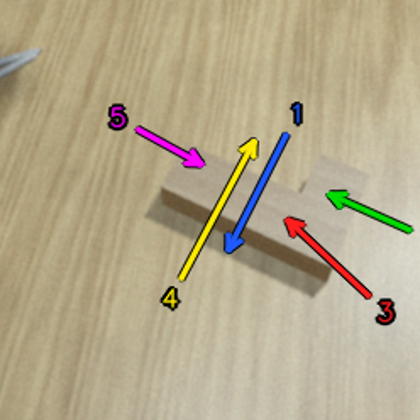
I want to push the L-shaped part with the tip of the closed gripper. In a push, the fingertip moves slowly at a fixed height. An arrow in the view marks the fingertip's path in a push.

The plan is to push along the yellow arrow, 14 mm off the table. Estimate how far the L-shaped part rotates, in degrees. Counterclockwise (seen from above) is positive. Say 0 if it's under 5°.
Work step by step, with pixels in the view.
The push goes from (181, 278) to (254, 141).
In the view, it goes mostly up.
The center of mass is at (272, 206). Projected to the push's height, it's at (273, 202).
The push's line passes left of the center of mass.
Pushing up, left of the center of mass, turns it clockwise.
Answer: -53
